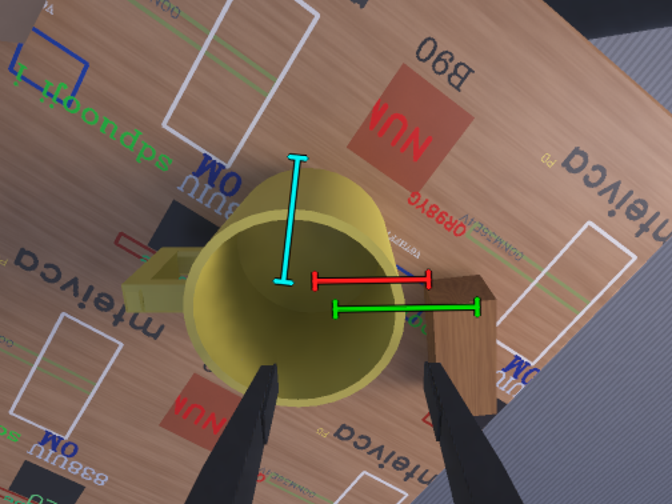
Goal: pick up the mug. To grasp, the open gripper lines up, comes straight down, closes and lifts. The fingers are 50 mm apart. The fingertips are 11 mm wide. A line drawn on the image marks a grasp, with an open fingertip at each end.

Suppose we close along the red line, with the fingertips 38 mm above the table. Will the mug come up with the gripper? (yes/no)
yes
